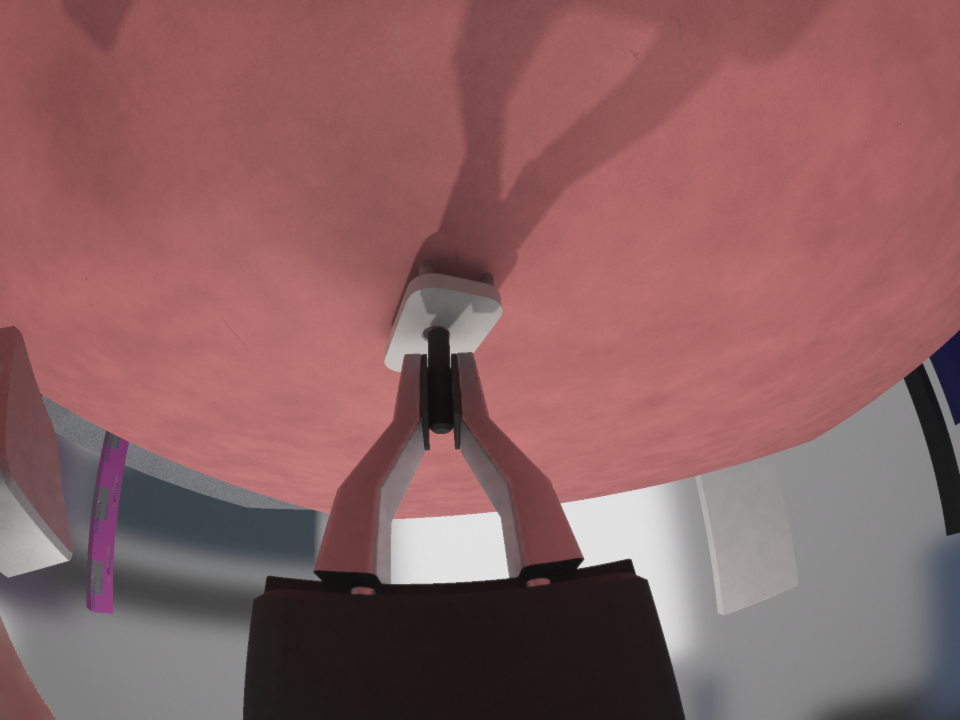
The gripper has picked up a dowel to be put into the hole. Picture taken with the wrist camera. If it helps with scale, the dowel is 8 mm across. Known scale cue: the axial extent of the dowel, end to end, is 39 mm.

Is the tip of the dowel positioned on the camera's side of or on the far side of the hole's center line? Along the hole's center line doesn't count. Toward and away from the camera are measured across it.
camera's side

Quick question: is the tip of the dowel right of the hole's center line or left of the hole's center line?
right

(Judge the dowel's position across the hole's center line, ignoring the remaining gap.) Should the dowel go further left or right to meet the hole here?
left
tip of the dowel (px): (438, 331)
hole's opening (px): (436, 334)
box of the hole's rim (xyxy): [422, 327, 450, 342]
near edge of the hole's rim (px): (436, 326)
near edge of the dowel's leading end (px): (438, 327)
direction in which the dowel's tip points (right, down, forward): [-0.08, -0.86, 0.50]
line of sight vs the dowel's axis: 56°
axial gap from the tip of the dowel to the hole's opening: 1.6 mm
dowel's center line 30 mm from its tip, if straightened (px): (440, 406)
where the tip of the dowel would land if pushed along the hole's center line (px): (438, 327)
